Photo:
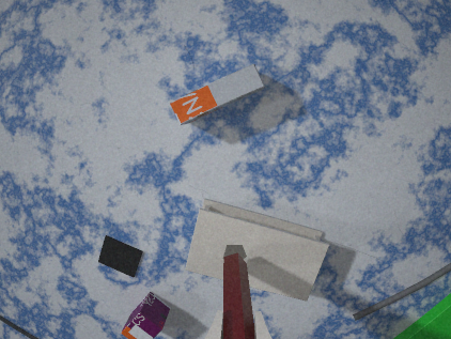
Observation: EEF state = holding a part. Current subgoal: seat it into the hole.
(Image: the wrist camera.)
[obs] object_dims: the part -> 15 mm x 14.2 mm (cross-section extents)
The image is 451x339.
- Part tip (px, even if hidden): [233, 262]
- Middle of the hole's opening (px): [234, 254]
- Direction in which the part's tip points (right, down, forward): [-0.05, -0.41, 0.91]
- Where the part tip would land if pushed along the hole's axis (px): [234, 255]
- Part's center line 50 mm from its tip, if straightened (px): [229, 304]
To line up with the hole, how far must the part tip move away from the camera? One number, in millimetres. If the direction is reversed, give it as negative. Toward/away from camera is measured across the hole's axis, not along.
-0.3
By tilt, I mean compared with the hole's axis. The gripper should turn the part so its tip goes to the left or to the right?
So the tip goes to the right.
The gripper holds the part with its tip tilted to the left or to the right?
The tip is tilted to the left.
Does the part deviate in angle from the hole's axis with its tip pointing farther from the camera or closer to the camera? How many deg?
Closer, 1°
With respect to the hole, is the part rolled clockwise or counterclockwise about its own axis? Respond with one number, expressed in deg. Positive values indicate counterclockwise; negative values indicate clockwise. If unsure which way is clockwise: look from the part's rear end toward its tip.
15
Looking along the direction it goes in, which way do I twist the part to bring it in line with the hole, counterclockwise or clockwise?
Twist it 15° clockwise.
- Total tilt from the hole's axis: 4°
